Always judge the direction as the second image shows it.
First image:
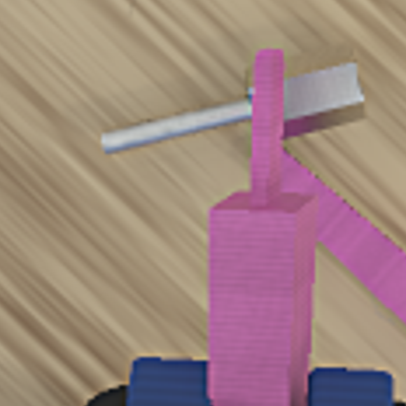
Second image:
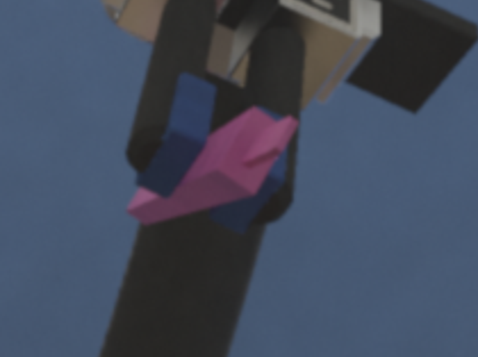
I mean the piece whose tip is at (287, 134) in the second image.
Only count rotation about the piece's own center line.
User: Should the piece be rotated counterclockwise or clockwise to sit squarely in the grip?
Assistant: counterclockwise
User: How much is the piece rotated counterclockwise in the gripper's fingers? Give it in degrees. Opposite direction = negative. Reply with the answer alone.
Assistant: -9.6
